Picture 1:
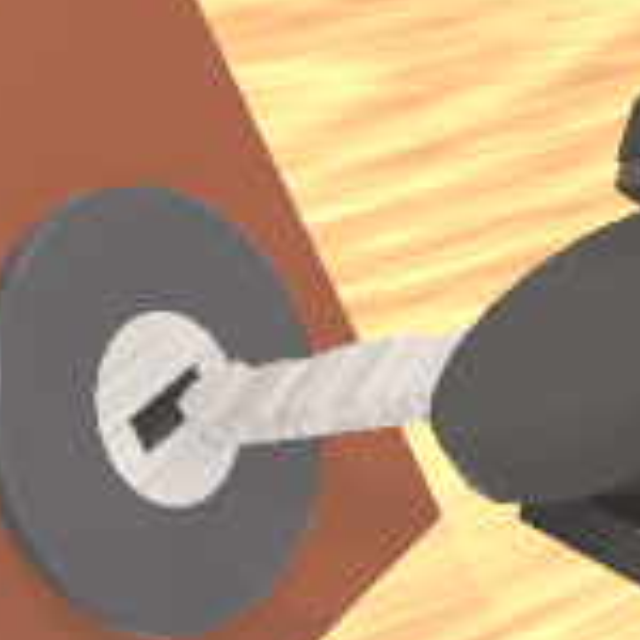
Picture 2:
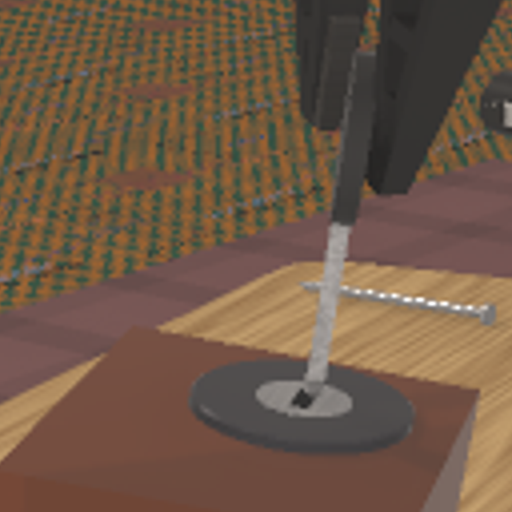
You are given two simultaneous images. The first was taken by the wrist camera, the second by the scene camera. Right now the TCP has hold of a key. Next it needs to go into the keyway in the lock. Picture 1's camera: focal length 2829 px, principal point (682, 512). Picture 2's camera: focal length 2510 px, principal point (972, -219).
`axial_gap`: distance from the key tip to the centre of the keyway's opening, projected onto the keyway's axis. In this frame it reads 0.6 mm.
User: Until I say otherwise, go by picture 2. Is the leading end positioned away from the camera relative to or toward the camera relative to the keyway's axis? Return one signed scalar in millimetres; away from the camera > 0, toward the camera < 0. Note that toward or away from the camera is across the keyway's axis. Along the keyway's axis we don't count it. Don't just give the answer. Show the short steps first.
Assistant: Picture 2: leading end at (313, 391), keyway at (304, 398)
Picture 1: leading end at (195, 404), keyway at (170, 409)
Let g be the gap along the axis, d the offset away from picture 2's camera, and s the offset to the right in picture 2
s ≈ 0.9 mm
In picture 2 it looks 1.1 mm out along the axis: 0.94 g + 0.35 d = 1.1
In picture 1 it looks 0.0 mm across the axis (down is positive): -0.55 d + 0.83 s = 0.0
Solving: g = 0.7 mm, d = 1.4 mm
=> 1.4
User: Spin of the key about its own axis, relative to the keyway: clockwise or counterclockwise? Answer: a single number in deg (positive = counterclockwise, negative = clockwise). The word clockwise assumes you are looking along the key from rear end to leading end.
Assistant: 12
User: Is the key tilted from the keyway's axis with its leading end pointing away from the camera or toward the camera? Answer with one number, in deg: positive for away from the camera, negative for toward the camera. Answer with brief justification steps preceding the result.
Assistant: If it were straight, the key would be seen about 70° from end-on
It's seen about 67° from end-on
Its rear end leans 70 - 67 = 3° toward the camera, so its leading end points away from the camera
=> 3
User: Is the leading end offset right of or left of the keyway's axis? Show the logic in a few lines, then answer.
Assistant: Leading end at (313, 391), keyway at (304, 398)
Gap along the axis ≈ 0.6 mm
Pushed straight in, it lands at (312, 395)
Its miss has a component of 7.0 px right
Scale that way ≈ 7.54 px/mm
Offset = 7.0 / 7.54 = 0.9 mm
=> right
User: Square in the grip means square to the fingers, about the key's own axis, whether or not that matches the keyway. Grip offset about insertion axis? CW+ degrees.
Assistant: +24°
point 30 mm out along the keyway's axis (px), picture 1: (523, 356)
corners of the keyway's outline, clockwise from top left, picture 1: (127, 419), (193, 364), (211, 398), (146, 455)
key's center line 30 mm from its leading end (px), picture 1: (534, 357)
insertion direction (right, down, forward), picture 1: [-0.81, 0.08, 0.58]
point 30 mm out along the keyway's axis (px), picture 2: (344, 187)
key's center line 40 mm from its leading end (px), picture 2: (359, 112)
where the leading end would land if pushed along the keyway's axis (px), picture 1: (188, 405)
